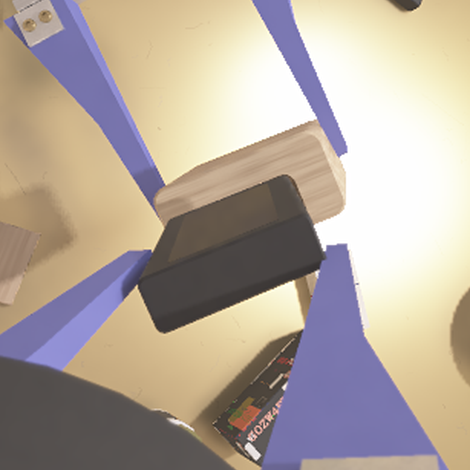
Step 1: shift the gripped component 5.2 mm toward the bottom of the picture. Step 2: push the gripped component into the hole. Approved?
Not yet. Tilt the gripped component's rear end 9° to the left, pivoting on its leading end. Then make that move, and guide it straight in.
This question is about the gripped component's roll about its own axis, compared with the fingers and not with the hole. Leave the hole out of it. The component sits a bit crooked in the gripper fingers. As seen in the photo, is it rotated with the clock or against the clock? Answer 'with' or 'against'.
against
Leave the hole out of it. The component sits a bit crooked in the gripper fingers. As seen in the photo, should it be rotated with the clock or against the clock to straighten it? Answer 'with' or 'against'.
with
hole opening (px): (241, 218)
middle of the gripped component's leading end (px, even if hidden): (235, 216)
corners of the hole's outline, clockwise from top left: (171, 218), (290, 171), (310, 217), (192, 264)
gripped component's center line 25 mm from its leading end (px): (235, 230)
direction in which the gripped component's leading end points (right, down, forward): [-0.22, -0.11, 0.97]
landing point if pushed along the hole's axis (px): (243, 205)
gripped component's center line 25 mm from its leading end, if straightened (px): (222, 232)
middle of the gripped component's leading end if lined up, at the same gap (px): (232, 230)
